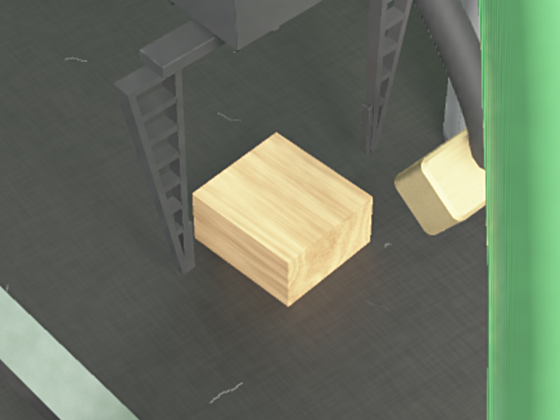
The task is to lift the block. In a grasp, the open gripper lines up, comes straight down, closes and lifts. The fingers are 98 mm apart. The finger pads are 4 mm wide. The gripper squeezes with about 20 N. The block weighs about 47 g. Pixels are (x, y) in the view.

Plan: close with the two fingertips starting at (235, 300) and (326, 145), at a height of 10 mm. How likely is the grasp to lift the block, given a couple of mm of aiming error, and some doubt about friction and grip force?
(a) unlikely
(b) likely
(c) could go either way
b
